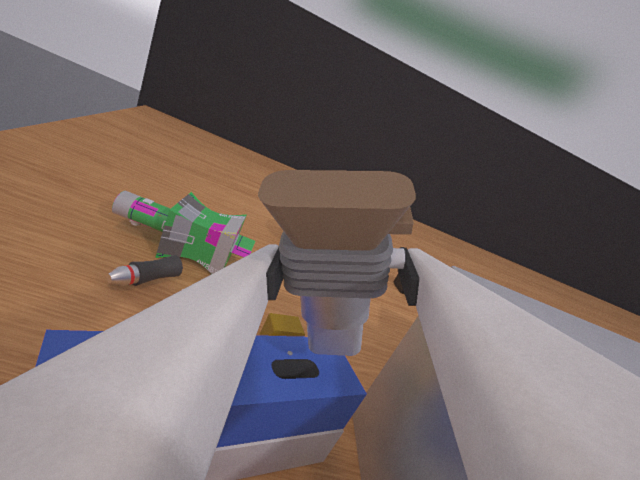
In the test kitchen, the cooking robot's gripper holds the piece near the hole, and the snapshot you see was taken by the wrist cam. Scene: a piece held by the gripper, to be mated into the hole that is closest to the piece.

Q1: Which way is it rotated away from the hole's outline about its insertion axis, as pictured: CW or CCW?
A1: CW

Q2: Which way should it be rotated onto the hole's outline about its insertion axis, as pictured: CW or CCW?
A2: CCW

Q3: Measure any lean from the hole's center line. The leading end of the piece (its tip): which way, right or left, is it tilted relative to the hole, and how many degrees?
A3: Right, 17°

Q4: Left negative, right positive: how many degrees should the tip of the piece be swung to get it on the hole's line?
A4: -17°

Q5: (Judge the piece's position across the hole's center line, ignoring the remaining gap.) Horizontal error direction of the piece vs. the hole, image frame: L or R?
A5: R

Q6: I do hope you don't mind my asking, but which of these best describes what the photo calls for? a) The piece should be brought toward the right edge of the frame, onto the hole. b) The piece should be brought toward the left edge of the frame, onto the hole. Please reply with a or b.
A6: b

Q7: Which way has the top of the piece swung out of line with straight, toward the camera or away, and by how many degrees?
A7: Toward the camera, 26°

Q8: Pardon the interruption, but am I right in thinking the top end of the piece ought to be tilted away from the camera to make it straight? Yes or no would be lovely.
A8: Yes

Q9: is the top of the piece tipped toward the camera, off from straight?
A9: yes
